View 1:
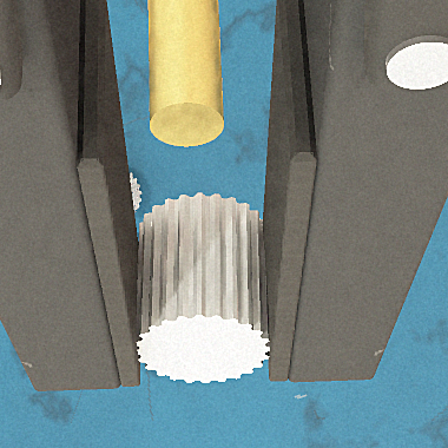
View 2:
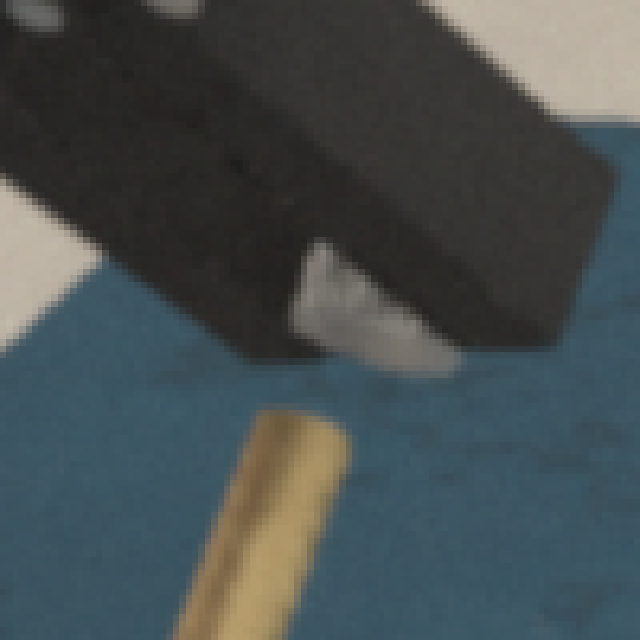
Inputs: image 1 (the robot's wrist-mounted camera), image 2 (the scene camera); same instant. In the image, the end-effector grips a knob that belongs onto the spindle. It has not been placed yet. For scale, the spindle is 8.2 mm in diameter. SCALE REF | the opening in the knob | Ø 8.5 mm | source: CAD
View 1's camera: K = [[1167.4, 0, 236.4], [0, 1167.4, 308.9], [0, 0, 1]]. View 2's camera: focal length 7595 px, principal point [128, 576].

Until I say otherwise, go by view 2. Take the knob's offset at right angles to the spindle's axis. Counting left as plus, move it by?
2.5 mm

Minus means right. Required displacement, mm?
2.5 mm

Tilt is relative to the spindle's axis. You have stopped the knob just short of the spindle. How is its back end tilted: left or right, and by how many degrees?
Left, 3°

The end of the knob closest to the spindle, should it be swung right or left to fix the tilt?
It should be swung left.

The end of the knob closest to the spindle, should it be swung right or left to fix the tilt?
It should be swung left.

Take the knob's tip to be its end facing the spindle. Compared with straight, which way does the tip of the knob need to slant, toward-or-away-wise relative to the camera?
Toward the camera

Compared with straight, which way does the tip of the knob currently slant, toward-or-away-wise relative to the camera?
Away from the camera

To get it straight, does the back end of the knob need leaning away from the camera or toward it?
Away from the camera

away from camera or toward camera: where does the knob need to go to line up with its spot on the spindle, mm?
toward camera, 3.9 mm

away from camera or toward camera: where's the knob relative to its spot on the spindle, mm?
away from camera, 3.9 mm
